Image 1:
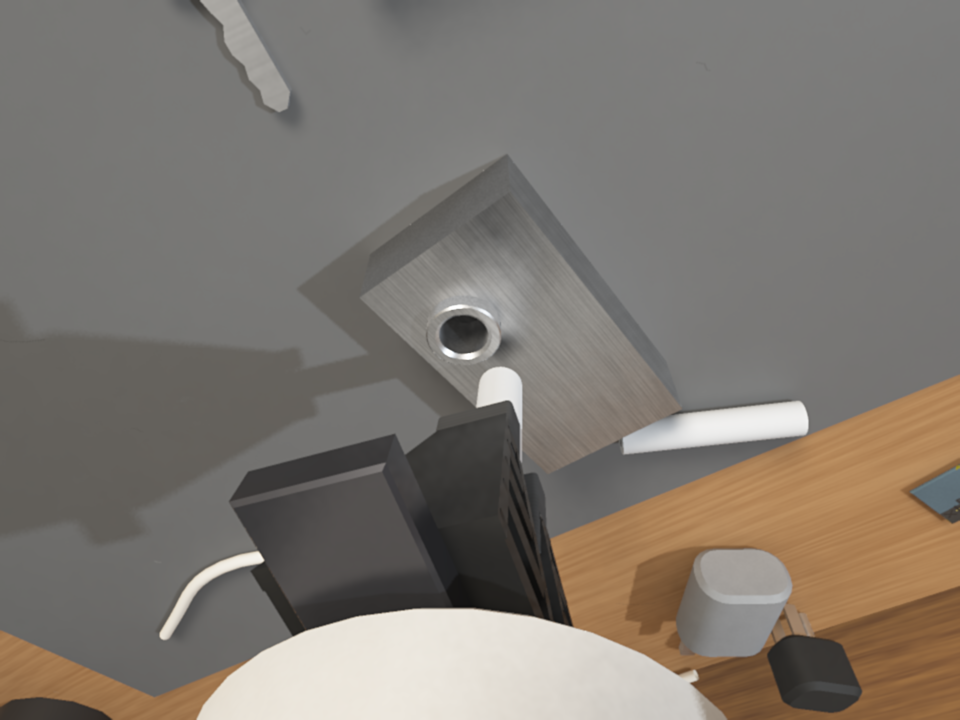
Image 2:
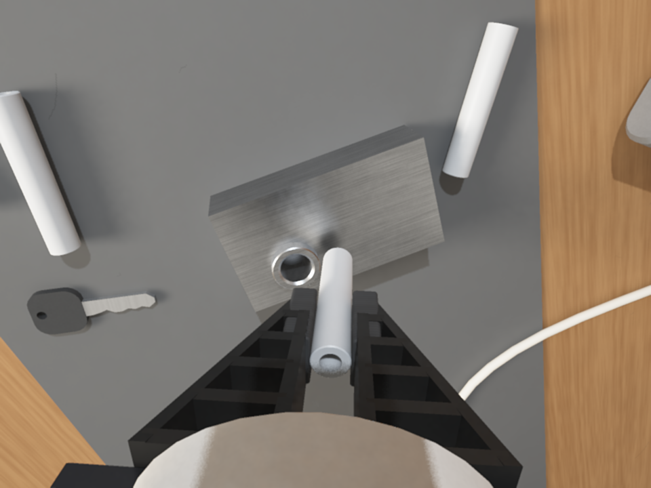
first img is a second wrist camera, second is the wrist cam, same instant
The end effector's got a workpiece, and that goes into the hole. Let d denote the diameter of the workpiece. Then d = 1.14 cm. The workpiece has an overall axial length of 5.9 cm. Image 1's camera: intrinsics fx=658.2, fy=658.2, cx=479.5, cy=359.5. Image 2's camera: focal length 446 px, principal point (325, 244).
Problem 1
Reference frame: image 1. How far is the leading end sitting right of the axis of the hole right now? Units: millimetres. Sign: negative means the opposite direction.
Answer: 10

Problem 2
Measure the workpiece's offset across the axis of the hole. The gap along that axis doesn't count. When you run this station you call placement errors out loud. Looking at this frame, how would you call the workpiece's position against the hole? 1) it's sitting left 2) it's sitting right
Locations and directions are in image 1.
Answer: 2

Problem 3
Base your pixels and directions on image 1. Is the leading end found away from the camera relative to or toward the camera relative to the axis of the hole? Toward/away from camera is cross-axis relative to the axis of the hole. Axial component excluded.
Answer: away

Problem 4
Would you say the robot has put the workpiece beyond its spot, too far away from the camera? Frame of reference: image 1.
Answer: Yes

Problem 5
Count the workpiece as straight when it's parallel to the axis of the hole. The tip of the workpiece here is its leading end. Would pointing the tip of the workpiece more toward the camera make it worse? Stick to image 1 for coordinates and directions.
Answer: No

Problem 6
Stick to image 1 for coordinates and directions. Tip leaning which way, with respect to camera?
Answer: Away from the camera.

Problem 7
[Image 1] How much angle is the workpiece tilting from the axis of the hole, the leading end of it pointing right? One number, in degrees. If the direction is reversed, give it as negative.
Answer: 3

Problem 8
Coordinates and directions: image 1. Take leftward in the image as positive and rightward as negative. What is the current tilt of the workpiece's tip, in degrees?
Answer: -3°
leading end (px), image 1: (500, 386)
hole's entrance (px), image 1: (463, 337)
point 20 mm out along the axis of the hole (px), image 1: (462, 389)
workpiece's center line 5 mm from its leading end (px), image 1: (499, 395)
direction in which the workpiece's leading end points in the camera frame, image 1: [0.06, -0.44, 0.90]
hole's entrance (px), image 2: (296, 269)
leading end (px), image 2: (337, 260)
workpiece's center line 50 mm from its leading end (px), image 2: (332, 341)
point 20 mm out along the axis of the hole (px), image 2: (303, 297)
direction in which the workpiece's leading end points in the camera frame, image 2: [0.06, -0.44, 0.90]
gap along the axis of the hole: 4 mm
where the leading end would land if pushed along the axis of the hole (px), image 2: (335, 256)
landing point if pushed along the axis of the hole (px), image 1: (500, 376)

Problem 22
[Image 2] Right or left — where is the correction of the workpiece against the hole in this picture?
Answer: Left

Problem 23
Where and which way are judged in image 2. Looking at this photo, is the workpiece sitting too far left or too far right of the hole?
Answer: It's sitting too far right.
